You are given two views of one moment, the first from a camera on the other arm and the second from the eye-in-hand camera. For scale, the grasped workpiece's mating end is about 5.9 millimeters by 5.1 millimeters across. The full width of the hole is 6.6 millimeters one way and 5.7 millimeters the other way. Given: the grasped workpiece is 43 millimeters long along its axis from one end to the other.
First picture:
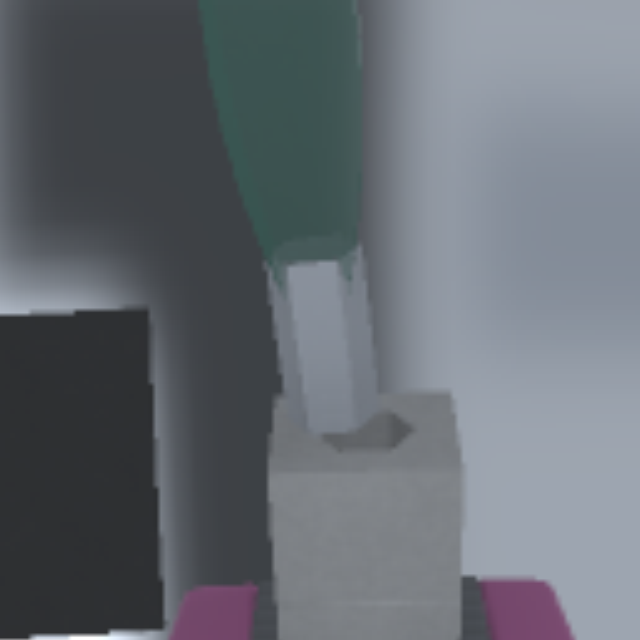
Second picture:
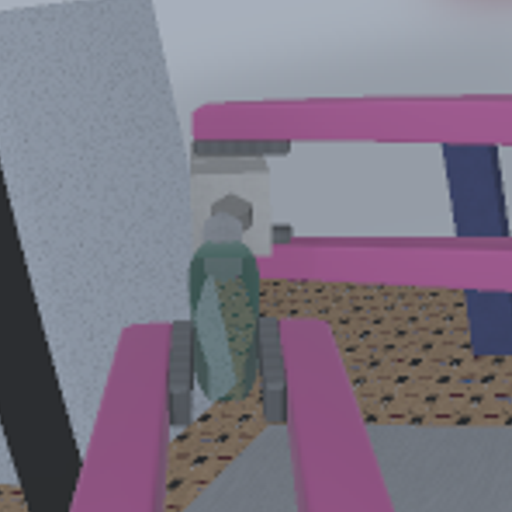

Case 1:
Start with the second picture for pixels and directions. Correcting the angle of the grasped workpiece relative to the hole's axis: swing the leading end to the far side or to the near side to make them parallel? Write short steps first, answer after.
Leading end at [222, 230]
30 mm back along its center line: [225, 326]
If it were straight, that would be at [231, 304]
The difference has a component of 20.3 px to the far side
At about 8.72 px/mm, that's 20.3 / 8.72 = 2.3 mm
Its rear end leans asin(2.3 / 30) = 4° that way, so its leading end points to the near side
Answer: Far side

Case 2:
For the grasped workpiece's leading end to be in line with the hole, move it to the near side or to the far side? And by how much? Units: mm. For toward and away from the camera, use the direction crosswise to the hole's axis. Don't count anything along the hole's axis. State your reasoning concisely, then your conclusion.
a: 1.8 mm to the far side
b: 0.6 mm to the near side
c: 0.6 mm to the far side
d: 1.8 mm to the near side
The second picture: leading end at [222, 230], hole at [231, 215]
The first picture: leading end at [334, 416], hole at [364, 430]
Let g be the gap along the axis, d the offset away from the second picture's camera, and s the offset to the right in the second picture
s ≈ -1.5 mm
In the second picture it looks 1.8 mm out along the axis: 0.25 g + 0.97 d + 0.02 s = 1.8
In the first picture it looks 0.9 mm out along the axis: 0.89 g - 0.05 d - 0.45 s = 0.9
Solving: g = 0.4 mm, d = 1.8 mm
Answer: d

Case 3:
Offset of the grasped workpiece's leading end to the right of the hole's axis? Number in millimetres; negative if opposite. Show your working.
Leading end at [222, 230], hole at [231, 215]
Gap along the axis ≈ 0.4 mm
Pushed straight in, it lands at [222, 229]
Its miss has a component of 10.7 px left
Scale that way ≈ 7.27 px/mm
Offset = 10.7 / 7.27 = 1.5 mm
Answer: -1.5

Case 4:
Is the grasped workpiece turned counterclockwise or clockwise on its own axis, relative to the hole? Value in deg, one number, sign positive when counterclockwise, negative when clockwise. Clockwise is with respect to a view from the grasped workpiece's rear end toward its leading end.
-1

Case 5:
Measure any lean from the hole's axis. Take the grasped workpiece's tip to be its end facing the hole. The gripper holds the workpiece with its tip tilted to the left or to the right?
The tip is tilted to the right.

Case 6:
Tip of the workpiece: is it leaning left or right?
Right.
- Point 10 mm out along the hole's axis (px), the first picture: [360, 284]
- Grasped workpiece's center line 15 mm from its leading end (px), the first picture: [305, 194]
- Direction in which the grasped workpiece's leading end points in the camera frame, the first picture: [0.10, 0.82, 0.56]
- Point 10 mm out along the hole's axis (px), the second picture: [234, 235]
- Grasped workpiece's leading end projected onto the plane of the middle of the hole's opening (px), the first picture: [334, 422]
